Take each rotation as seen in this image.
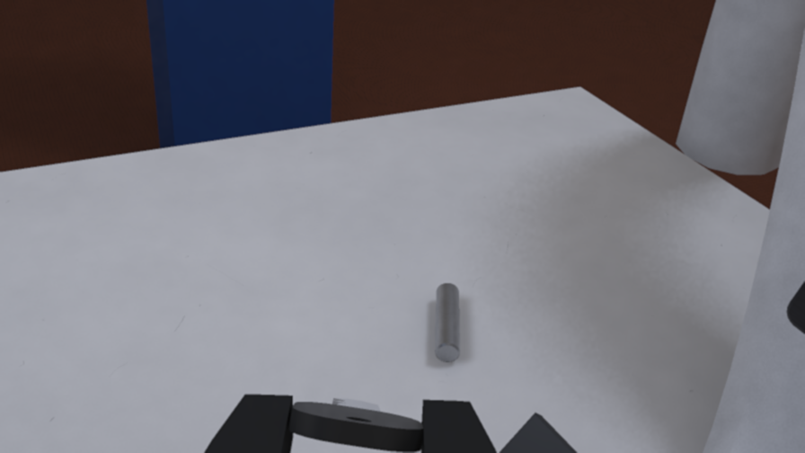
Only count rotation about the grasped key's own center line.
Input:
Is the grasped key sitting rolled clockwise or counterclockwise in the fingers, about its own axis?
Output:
clockwise
